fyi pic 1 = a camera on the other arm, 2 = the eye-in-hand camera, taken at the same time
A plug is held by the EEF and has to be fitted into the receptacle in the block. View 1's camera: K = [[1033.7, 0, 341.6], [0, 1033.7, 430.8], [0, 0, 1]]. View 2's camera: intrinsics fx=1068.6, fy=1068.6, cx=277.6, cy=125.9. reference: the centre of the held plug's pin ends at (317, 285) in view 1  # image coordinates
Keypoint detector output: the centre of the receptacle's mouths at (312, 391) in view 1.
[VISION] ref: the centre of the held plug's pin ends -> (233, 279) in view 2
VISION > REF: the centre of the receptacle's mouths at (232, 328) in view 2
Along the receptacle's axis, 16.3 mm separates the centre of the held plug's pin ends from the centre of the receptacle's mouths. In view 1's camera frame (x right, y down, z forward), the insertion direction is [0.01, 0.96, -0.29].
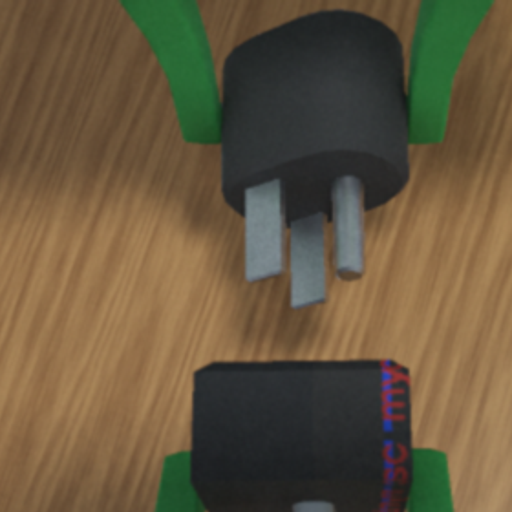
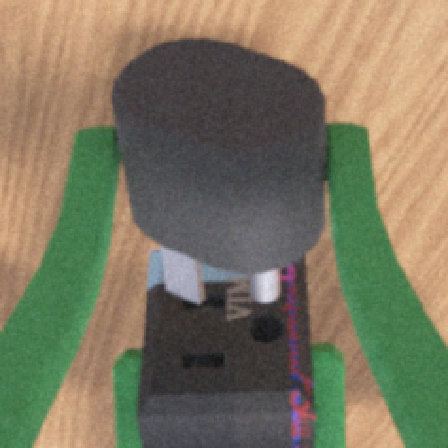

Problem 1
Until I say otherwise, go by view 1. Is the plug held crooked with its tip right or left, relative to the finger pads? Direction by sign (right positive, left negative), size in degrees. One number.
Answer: +2
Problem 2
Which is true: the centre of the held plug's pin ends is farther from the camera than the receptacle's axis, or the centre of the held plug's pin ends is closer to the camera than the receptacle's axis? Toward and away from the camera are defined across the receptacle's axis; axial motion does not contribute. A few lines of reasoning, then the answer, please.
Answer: View 1: tip at (317, 285), receptacle at (312, 391)
View 2: tip at (233, 279), receptacle at (232, 328)
Let g be the gap along the axis, d the offset away from view 1's camera, and s the offset to the right in view 1
s ≈ 0.8 mm
In view 1 it looks 16.3 mm out along the axis: 0.95 g - 0.33 d = 16.3
In view 2 it looks 7.8 mm out along the axis: 0.61 g + 0.79 d - 0.03 s = 7.8
Solving: g = 16.2 mm, d = -2.6 mm
=> closer
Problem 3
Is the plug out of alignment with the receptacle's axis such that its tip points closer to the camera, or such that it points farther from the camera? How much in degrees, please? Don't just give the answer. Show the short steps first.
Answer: Tip at (317, 285)
30 mm back along its center line: (313, 114)
If it were straight, that would be at (316, 115)
The difference has a component of 0.9 px closer to the camera
At about 3.58 px/mm, that's 0.9 / 3.58 = 0.3 mm
Its tail end leans asin(0.3 / 30) = 1° that way, so its tip points farther from the camera
=> farther, 1 degree
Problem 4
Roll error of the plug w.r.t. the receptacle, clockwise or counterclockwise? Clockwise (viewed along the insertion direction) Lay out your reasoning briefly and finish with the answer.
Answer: Across its tip, its midline runs from (272, 297) to (363, 272)
Matched to the receptacle, that would run from (263, 286) to (370, 283)
So it's rolled about 30° clockwise
=> clockwise
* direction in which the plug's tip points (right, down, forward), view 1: [0.03, 0.96, -0.28]
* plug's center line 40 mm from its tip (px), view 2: (217, 93)
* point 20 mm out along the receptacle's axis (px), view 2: (227, 252)
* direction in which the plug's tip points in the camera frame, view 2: [0.03, 0.74, 0.67]
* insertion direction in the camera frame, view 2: [0.01, 0.74, 0.67]
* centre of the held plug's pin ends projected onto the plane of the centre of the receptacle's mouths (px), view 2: (237, 340)
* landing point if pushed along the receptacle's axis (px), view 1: (317, 385)
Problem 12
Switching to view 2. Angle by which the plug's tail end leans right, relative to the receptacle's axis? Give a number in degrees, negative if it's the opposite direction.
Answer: -1
